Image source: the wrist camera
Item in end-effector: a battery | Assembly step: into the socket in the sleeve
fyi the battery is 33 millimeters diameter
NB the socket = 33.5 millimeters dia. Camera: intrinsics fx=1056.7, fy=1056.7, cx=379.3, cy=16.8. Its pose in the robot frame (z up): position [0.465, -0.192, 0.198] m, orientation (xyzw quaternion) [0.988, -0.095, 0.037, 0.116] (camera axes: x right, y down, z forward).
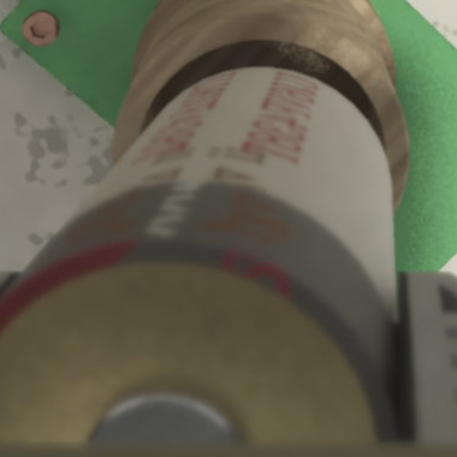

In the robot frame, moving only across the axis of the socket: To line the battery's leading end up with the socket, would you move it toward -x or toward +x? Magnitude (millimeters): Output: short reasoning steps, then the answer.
Move to the right ≈ -0.1 mm, along [0.97, -0.23, 0.00]
Move away from the viewer ≈ -1.4 mm, along [-0.23, -0.97, 0.00]
x: -0.1 × 0.97 + -1.4 × -0.23 = 0.2 mm
=> +x, 0.2 mm

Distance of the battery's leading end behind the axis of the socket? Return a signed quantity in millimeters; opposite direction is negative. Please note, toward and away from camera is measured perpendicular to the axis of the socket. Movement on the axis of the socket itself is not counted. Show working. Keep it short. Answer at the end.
Leading end at (262, 193), socket at (262, 159)
Gap along the axis ≈ 8.7 mm
Pushed straight in, it lands at (263, 169)
Its miss has a component of 9.6 px away from the viewer
Scale that way ≈ 6.99 px/mm
Offset = 9.6 / 6.99 = 1.4 mm
=> 1.4

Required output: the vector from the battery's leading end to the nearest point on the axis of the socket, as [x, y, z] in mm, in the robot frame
[0.2, 1.4, 0.0]

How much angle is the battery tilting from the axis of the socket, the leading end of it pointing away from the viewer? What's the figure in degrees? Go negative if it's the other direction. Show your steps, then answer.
If it were straight, the battery would be seen about 22° from end-on
It's seen about 19° from end-on
Its back end leans 22 - 19 = 3° toward the viewer, so its leading end points away from the viewer
=> 3

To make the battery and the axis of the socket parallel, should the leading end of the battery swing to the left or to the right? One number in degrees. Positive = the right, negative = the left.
-6

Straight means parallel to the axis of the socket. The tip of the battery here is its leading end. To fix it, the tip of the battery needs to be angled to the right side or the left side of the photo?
It needs to be angled to the left side.

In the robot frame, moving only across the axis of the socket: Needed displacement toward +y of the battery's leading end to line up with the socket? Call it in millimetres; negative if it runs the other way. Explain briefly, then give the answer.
Move to the right ≈ -0.1 mm, along [0.97, -0.23, 0.00]
Move away from the viewer ≈ -1.4 mm, along [-0.23, -0.97, 0.00]
y: -0.1 × -0.23 + -1.4 × -0.97 = 1.4 mm
=> 1.4

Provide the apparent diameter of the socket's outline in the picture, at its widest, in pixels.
249 px

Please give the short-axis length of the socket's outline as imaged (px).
232 px

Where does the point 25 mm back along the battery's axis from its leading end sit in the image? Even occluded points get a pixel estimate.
(236, 268)

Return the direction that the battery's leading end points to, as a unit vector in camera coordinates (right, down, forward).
[0.00, -0.15, 0.99]

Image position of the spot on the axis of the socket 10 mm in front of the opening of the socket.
(261, 187)

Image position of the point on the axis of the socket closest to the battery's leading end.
(261, 183)

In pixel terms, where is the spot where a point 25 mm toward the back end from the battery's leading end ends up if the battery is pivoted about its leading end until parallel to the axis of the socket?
(259, 285)
